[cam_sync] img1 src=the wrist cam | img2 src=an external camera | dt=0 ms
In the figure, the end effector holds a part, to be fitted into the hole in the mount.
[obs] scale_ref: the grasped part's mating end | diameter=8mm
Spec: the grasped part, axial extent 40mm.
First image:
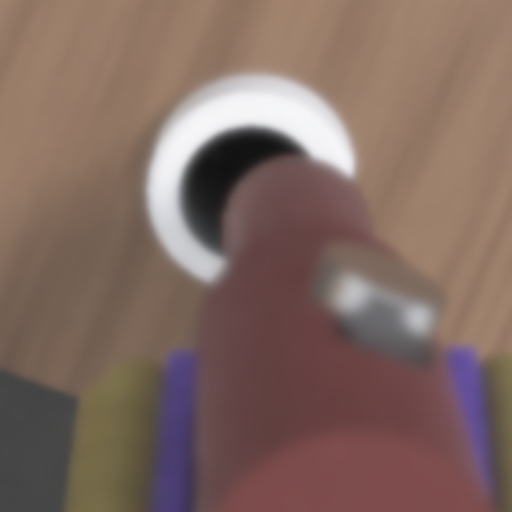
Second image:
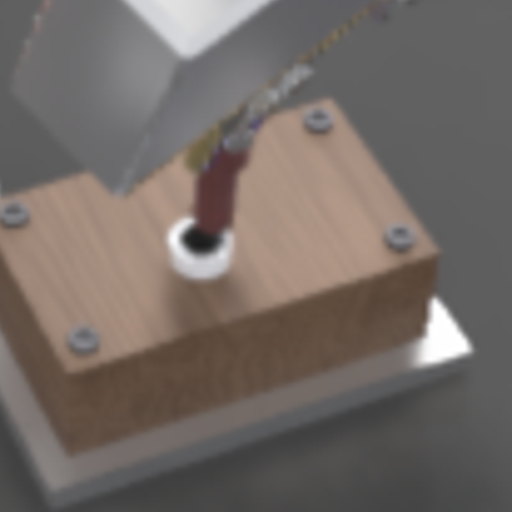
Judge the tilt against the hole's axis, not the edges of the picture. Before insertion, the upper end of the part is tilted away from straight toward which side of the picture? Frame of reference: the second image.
Right
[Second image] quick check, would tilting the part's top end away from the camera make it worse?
yes
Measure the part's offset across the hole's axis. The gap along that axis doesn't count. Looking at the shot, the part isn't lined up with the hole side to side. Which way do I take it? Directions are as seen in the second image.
Left
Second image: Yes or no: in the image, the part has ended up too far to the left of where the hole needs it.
No
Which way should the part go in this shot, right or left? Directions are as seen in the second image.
It should go left.
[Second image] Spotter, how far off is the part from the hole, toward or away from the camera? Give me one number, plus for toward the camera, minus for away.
-2 mm
